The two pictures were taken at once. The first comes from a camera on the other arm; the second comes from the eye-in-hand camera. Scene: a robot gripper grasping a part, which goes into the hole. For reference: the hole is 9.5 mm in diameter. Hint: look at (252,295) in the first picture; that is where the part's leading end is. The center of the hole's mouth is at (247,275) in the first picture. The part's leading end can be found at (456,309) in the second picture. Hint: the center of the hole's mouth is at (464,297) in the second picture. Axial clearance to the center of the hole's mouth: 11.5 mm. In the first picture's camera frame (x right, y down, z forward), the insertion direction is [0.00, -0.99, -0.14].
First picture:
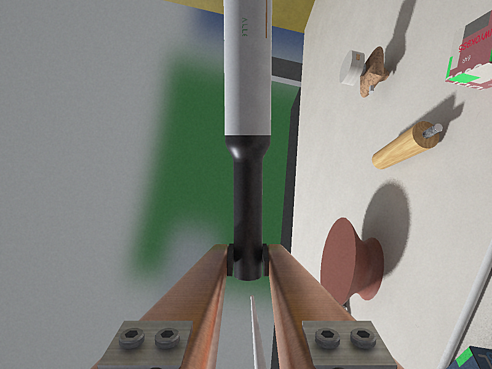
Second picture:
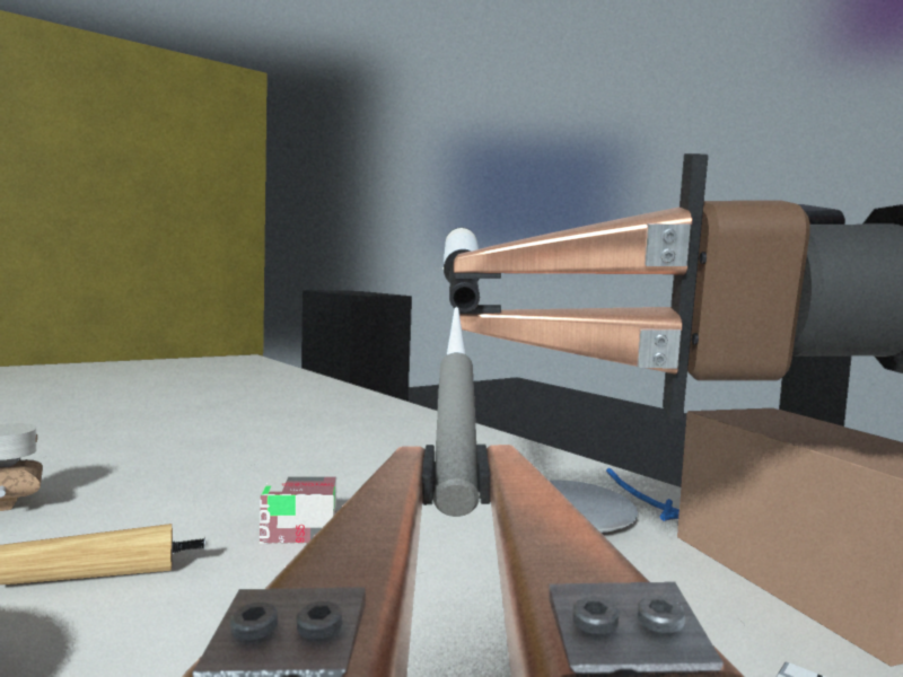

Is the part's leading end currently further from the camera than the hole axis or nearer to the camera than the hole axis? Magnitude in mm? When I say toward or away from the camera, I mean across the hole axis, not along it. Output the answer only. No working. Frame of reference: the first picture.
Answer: further, 3.5 mm

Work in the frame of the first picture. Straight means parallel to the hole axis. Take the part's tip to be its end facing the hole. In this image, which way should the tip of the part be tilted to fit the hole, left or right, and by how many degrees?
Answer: Right, 6 degrees

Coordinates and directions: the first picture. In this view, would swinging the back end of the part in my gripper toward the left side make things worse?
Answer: No
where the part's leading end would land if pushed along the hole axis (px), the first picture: (252,272)
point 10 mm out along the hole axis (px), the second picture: (464,303)
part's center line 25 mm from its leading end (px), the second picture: (456,333)
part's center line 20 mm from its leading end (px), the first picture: (256,334)
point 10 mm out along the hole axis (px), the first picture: (247,296)
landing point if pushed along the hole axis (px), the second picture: (456,302)
